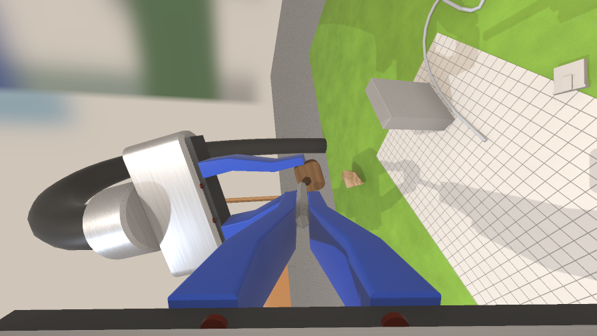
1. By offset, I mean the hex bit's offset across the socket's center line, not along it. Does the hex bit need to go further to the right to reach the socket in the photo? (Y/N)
Y
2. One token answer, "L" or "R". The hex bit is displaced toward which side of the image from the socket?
L
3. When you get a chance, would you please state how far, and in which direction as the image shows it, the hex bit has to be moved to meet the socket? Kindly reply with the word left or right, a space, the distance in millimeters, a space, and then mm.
right 5.0 mm
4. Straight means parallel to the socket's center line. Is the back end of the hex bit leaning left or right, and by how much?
Left, 2°
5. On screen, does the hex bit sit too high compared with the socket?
No
